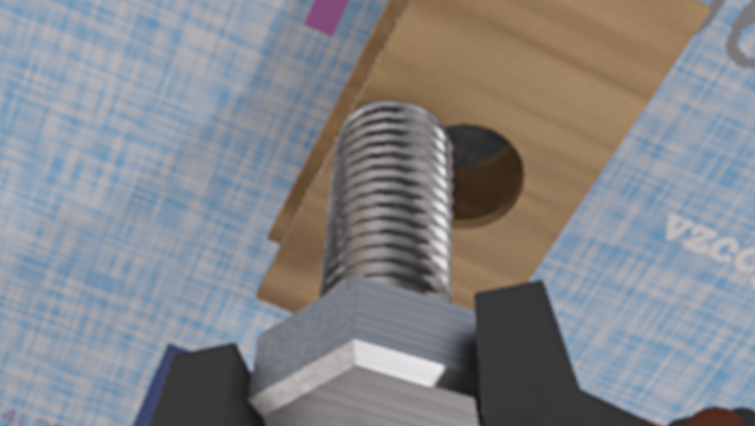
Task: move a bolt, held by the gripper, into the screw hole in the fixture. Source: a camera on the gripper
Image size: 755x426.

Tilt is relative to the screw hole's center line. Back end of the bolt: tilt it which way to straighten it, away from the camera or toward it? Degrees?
Toward the camera, 8°
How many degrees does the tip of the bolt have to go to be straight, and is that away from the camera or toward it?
8°, away from the camera
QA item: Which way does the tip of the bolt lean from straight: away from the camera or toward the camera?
The tip leans 8° toward the camera.
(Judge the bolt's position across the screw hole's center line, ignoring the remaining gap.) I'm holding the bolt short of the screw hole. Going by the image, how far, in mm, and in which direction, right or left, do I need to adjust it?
9.8 mm, right
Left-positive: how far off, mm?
9.8 mm
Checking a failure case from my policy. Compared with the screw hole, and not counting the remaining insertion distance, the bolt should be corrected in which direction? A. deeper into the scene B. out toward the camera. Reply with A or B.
A
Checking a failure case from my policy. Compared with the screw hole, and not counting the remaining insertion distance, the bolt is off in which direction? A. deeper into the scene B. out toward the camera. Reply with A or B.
B
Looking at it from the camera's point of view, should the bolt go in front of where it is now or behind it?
behind
